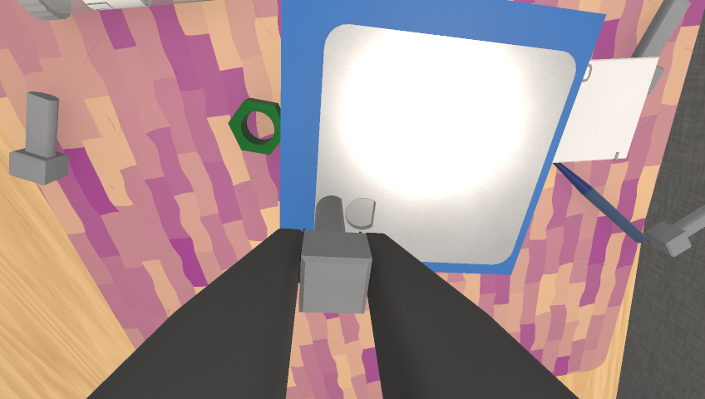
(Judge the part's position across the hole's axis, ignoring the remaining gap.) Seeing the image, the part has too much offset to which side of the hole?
The left
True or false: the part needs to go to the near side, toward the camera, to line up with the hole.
False
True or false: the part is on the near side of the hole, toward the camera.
True
